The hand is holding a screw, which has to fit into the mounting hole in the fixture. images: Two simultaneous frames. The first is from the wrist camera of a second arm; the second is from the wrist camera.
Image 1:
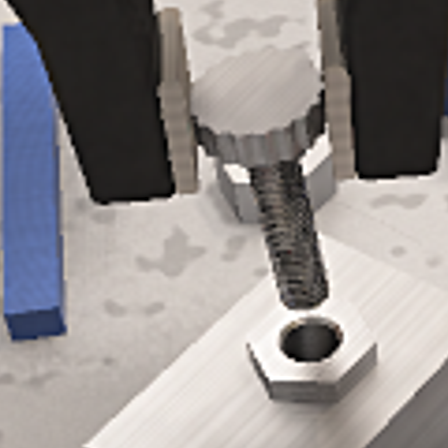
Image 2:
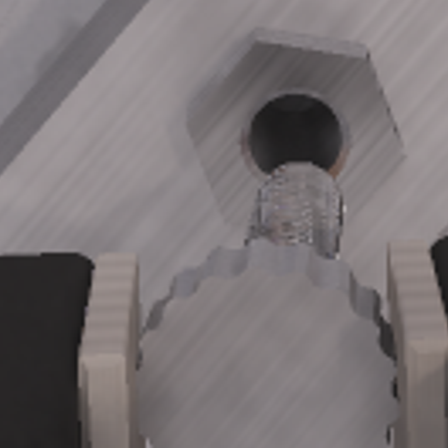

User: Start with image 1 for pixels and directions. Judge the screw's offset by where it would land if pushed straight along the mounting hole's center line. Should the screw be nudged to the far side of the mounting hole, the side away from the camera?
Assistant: Yes

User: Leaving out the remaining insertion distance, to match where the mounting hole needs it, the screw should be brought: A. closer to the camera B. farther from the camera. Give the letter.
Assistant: B

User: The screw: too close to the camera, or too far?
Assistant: Too close

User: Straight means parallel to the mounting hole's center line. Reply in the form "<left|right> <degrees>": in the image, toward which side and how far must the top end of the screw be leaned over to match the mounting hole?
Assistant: right 4.4
